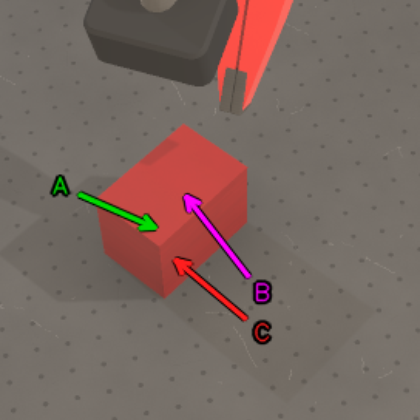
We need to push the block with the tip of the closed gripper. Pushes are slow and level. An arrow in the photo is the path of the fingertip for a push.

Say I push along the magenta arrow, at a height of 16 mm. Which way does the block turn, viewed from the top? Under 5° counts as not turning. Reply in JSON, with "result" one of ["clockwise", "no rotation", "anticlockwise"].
{"result": "anticlockwise"}
